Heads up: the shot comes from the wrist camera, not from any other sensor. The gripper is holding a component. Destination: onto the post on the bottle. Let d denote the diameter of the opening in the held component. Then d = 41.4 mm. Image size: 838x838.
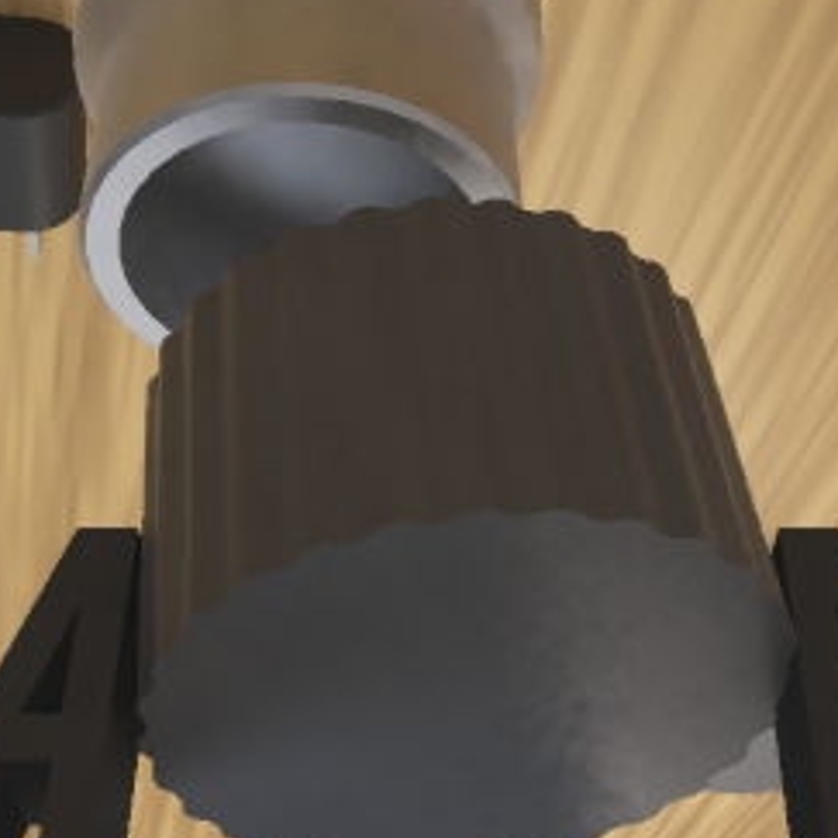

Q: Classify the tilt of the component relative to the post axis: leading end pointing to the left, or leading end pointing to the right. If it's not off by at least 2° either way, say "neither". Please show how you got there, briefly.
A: Leading end at (430, 407)
20 mm back along its center line: (457, 607)
If it were straight, that would be at (436, 617)
The difference has a component of 19.8 px to the right
At about 13.25 px/mm, that's 19.8 / 13.25 = 1.5 mm
Its back end leans asin(1.5 / 20) = 4° that way, so its leading end points to the left
Final answer: left

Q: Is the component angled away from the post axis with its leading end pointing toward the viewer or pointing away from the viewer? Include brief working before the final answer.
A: Leading end at (430, 407)
20 mm back along its center line: (457, 607)
If it were straight, that would be at (436, 617)
The difference has a component of 9.1 px toward the viewer
At about 6.91 px/mm, that's 9.1 / 6.91 = 1.3 mm
Its back end leans asin(1.3 / 20) = 4° that way, so its leading end points away from the viewer
Final answer: away

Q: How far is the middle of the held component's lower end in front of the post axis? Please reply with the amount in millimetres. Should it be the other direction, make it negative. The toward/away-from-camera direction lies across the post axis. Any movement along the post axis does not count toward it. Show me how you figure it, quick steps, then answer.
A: Leading end at (430, 407), post at (303, 257)
Gap along the axis ≈ 15.9 mm
Pushed straight on, it lands at (425, 268)
Its miss has a component of 10.2 px away from the viewer
Scale that way ≈ 7.54 px/mm
Offset = 10.2 / 7.54 = 1.4 mm
Final answer: -1.4
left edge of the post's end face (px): (87, 257)
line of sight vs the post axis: 47°
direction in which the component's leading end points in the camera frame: [-0.11, -0.69, 0.71]
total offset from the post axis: 11.1 mm
